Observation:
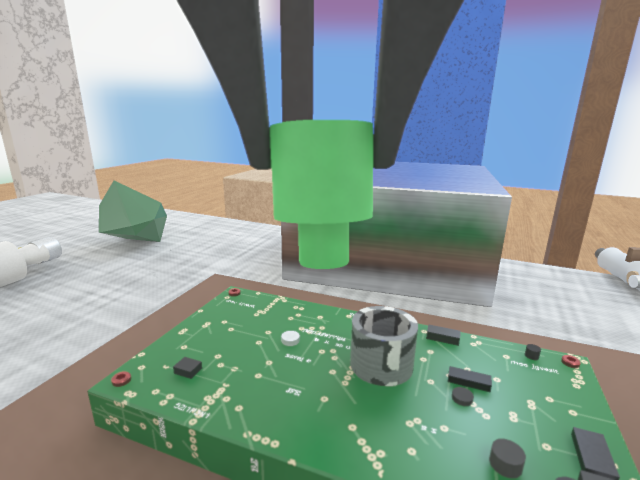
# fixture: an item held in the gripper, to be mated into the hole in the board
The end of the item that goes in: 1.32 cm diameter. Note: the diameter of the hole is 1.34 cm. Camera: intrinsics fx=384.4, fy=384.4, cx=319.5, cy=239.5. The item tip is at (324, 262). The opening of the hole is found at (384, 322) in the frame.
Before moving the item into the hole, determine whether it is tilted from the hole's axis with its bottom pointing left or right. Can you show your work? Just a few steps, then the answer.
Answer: Bottom at (324, 262)
30 mm back along its center line: (321, 146)
If it were straight, that would be at (326, 147)
The difference has a component of 6.1 px left
At about 4.06 px/mm, that's 6.1 / 4.06 = 1.5 mm
Its back end leans asin(1.5 / 30) = 3° that way, so its bottom points right
So: right
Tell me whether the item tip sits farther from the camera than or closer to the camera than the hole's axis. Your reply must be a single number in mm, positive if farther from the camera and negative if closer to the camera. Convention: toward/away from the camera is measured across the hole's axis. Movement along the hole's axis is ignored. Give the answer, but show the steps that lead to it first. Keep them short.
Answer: Bottom at (324, 262), hole at (384, 322)
Gap along the axis ≈ 14.1 mm
Pushed straight in, it lands at (323, 309)
Its miss has a component of 8.2 px farther from the camera
Scale that way ≈ 1.9 px/mm
Offset = 8.2 / 1.9 = 4.3 mm
So: 4.3
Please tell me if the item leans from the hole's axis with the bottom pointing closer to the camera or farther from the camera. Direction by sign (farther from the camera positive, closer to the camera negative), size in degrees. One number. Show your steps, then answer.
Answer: If it were straight, the item would be seen about 67° from end-on
It's seen about 76° from end-on
Its back end leans 76 - 67 = 9° farther from the camera, so its bottom points closer to the camera
So: -9
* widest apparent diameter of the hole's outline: 52 px
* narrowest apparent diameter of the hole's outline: 27 px
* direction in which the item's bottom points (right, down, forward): [0.02, 0.98, 0.19]
